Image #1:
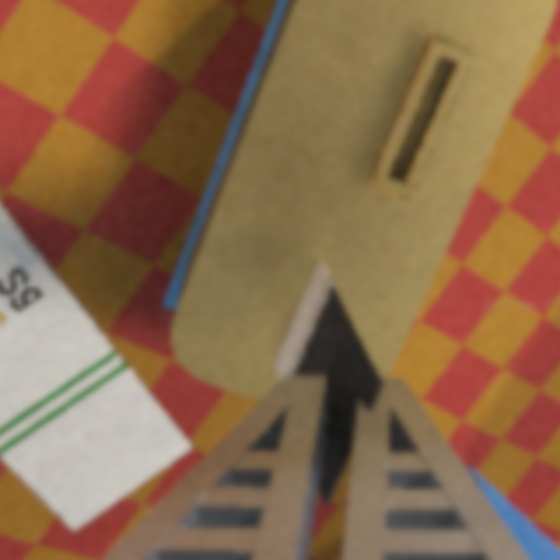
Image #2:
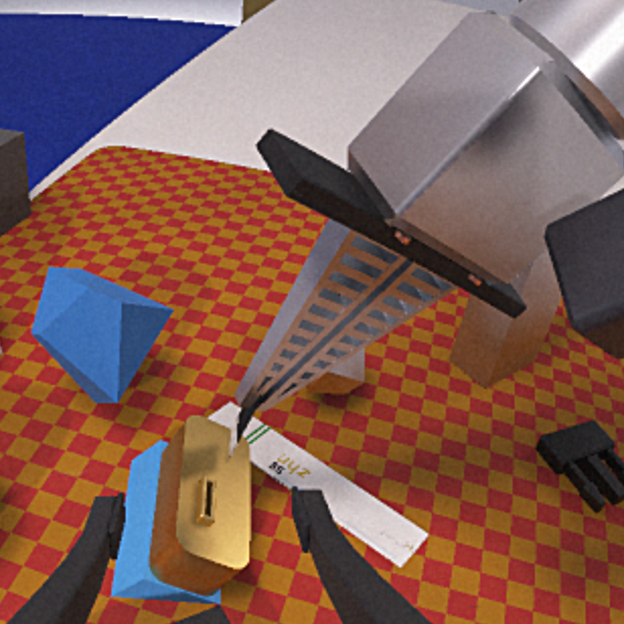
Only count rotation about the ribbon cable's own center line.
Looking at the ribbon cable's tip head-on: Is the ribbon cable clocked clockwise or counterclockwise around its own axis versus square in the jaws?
Counterclockwise
